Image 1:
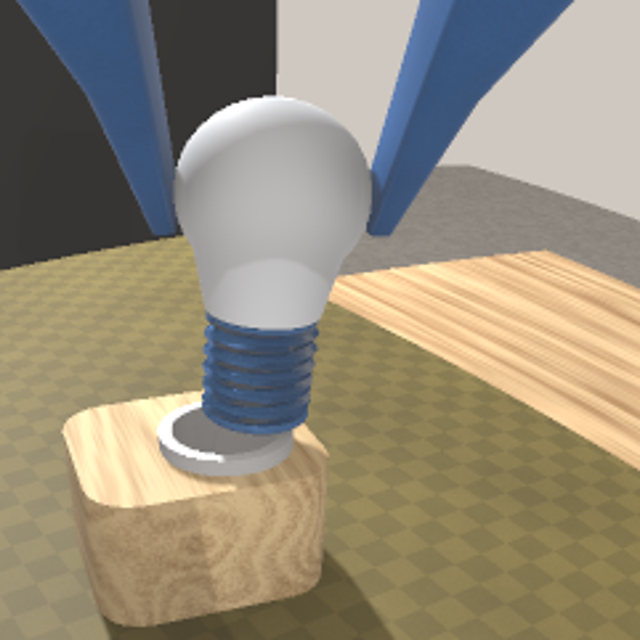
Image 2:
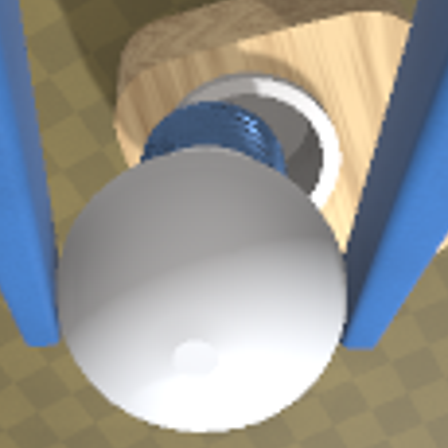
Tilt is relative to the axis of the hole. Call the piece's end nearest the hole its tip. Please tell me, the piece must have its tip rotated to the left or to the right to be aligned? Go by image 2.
To the left.

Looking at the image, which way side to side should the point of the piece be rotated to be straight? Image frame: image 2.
Left

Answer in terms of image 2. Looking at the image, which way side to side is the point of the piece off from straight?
Right

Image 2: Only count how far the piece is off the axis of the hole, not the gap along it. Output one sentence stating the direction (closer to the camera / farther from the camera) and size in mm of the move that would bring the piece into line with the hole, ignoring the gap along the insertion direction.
Move it 2.0 mm farther from the camera.

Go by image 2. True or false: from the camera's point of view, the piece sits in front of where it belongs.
True

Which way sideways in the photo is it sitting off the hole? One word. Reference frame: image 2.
left
